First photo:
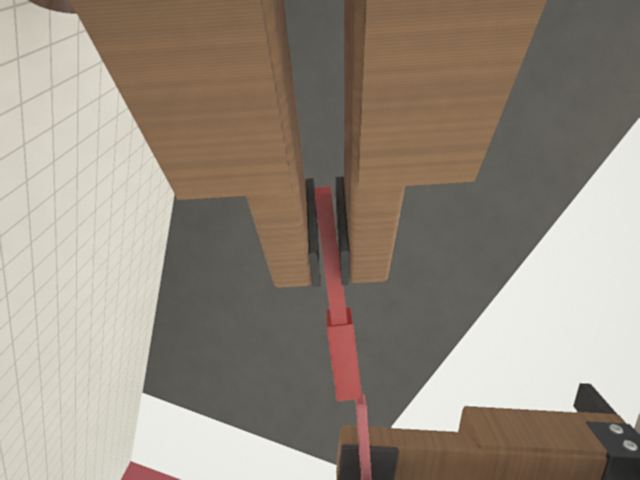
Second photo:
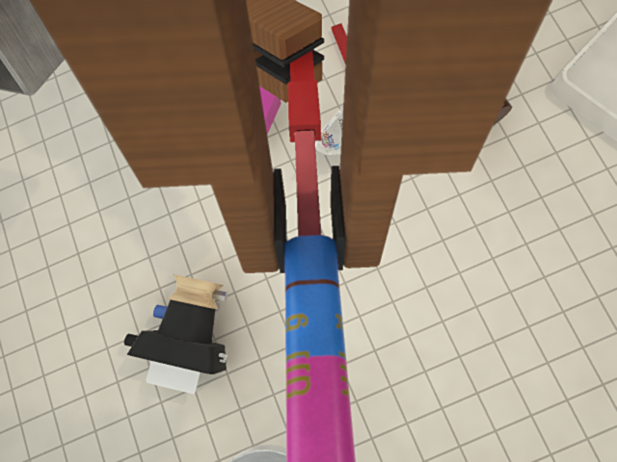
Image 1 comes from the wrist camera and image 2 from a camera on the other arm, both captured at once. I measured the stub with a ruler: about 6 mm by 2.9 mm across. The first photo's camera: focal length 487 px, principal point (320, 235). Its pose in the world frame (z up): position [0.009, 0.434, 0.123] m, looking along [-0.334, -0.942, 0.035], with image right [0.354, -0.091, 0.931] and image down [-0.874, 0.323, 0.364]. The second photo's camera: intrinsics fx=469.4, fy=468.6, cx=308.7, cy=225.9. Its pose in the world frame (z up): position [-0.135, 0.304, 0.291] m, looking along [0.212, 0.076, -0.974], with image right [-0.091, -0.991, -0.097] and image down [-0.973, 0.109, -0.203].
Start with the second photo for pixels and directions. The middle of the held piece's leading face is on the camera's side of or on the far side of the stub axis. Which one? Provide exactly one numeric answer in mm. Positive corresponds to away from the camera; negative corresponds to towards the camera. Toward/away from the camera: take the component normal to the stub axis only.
3
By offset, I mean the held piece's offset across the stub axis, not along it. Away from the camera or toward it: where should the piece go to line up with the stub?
Toward it
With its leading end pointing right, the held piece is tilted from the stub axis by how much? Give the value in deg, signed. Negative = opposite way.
0
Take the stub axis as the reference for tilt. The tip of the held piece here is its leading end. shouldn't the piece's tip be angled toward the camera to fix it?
no
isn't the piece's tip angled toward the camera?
yes
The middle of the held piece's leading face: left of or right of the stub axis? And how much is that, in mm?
0 mm
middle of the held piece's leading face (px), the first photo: (348, 389)
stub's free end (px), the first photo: (360, 399)
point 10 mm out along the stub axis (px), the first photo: (358, 370)
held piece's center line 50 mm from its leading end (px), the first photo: (327, 228)
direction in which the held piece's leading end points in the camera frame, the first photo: [0.13, 0.94, 0.31]
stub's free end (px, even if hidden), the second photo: (304, 133)
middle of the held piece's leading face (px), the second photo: (305, 133)
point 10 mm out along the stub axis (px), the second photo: (303, 112)
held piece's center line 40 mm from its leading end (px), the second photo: (301, 65)
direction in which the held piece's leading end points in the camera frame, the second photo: [0.04, 0.76, -0.65]
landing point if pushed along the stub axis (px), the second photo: (305, 141)
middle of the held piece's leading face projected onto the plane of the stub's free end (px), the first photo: (349, 399)
